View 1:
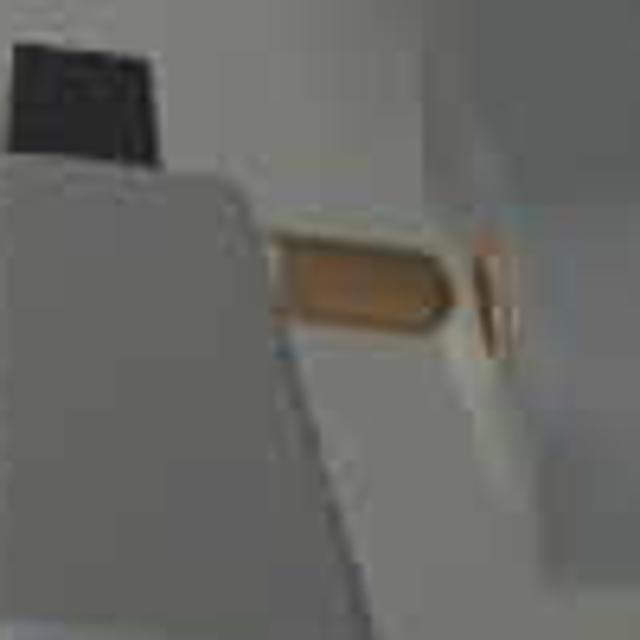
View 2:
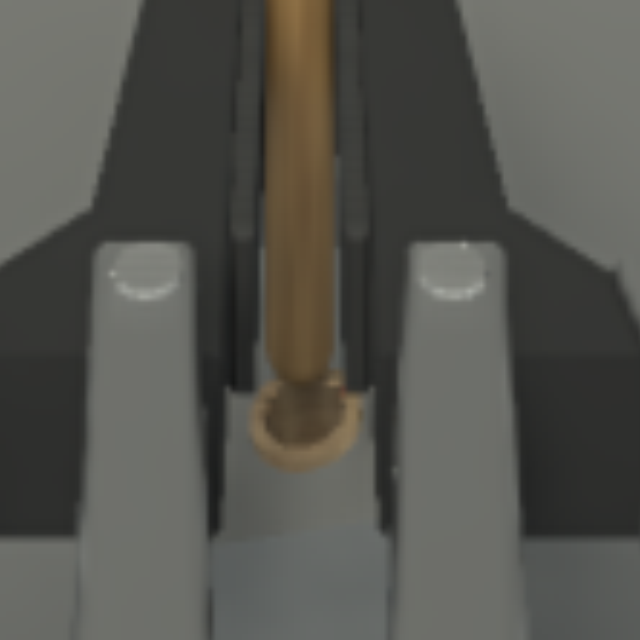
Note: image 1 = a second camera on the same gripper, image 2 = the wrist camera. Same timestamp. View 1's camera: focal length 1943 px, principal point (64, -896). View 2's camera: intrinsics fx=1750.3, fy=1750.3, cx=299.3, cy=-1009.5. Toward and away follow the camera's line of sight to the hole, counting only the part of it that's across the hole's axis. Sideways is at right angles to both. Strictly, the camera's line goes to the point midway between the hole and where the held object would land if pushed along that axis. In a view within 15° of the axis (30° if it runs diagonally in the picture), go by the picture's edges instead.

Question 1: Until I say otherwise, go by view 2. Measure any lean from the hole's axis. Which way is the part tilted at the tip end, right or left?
Left

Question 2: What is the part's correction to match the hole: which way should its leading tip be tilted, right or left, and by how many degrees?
Right, 9 degrees

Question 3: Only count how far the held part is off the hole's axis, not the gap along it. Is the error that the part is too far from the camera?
Yes
